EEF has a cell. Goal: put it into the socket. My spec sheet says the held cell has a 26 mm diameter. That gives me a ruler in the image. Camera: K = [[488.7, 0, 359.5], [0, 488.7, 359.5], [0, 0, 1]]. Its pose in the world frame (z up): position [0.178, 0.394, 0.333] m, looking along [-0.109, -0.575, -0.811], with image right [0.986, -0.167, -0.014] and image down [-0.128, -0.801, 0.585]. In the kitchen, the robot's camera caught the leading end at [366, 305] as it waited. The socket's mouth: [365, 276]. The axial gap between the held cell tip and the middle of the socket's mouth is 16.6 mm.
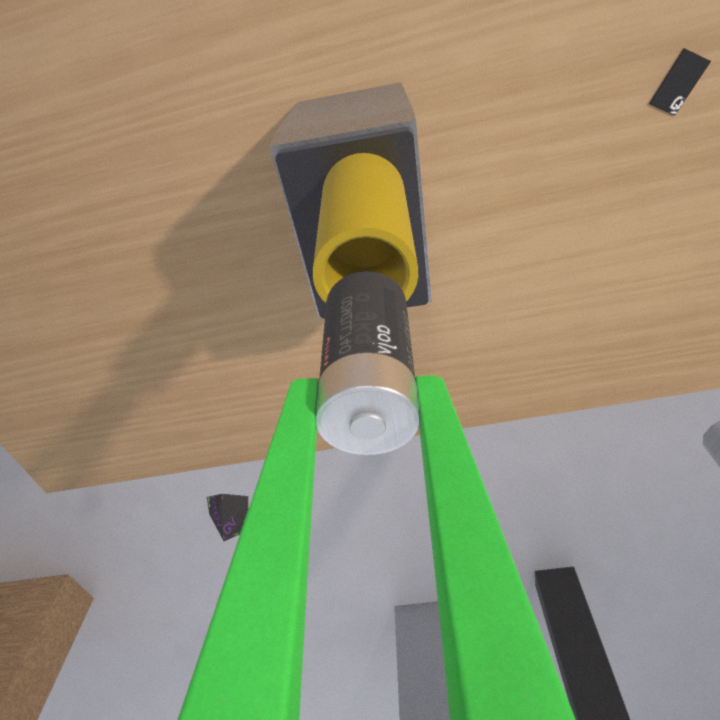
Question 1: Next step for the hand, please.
It's lined up and straight, so push it straight in.
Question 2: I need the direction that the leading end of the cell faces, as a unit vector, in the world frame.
[0.01, 0.11, -0.99]
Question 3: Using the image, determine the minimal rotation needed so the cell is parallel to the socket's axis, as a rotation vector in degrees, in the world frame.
[0, 0, 0]
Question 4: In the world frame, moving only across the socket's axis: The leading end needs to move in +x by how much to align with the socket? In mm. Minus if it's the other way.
0
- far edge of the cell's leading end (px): [366, 336]
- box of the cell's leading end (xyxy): [326, 270, 406, 336]
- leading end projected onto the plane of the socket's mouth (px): [365, 277]
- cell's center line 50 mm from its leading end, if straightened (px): [369, 424]
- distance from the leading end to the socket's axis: 0 mm
